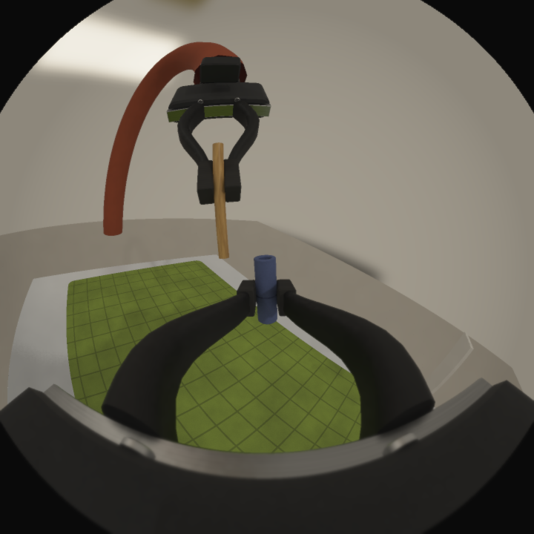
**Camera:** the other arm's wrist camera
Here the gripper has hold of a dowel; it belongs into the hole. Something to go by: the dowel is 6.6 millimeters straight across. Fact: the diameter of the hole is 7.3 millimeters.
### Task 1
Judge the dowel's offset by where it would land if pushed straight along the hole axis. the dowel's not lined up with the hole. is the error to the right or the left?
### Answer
to the left
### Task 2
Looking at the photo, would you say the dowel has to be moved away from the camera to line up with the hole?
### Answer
No
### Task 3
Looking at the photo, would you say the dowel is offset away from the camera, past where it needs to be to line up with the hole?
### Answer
Yes
